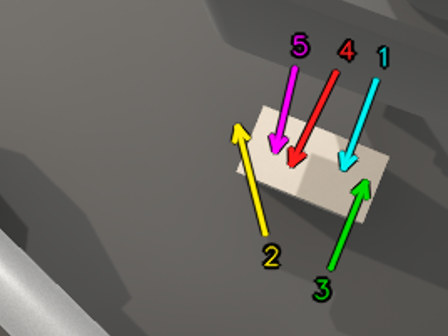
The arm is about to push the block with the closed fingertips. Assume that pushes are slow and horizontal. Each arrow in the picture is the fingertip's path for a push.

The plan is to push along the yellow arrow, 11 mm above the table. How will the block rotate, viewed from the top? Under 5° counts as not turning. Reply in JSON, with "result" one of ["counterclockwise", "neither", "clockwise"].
{"result": "clockwise"}
